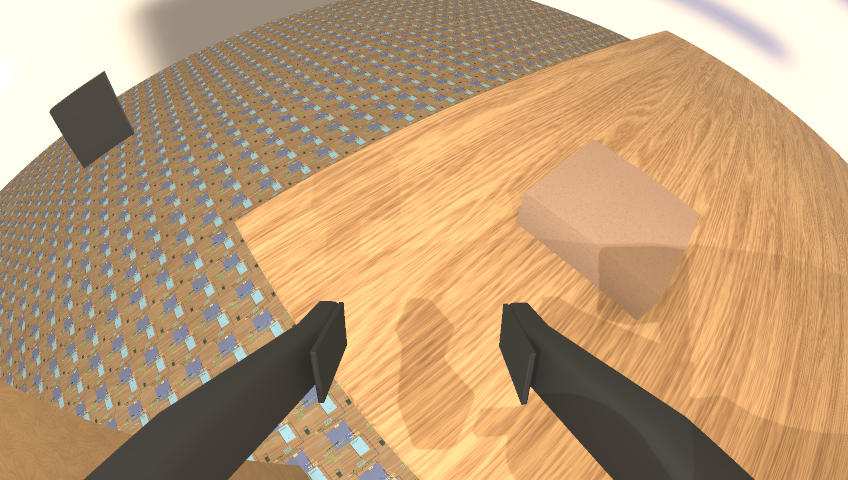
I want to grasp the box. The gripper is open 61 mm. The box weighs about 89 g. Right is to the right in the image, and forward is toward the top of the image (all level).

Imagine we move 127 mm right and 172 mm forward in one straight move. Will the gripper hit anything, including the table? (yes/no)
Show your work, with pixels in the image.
Path of the gripper's tip: [423, 325] to [586, 107]
Height above the table: 62 mm to 62 mm
Nothing is in the way.
Answer: no
